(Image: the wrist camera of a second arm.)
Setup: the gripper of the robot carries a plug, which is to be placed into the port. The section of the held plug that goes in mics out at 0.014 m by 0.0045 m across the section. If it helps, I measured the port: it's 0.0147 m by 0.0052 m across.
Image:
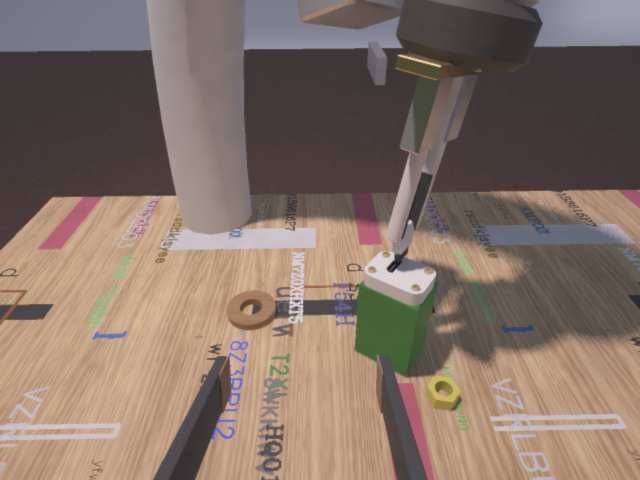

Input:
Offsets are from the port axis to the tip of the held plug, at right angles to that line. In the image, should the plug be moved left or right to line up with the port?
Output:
Left
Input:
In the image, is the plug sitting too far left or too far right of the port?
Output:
Right
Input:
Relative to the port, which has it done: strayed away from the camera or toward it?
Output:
away
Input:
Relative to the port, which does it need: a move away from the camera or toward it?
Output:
toward
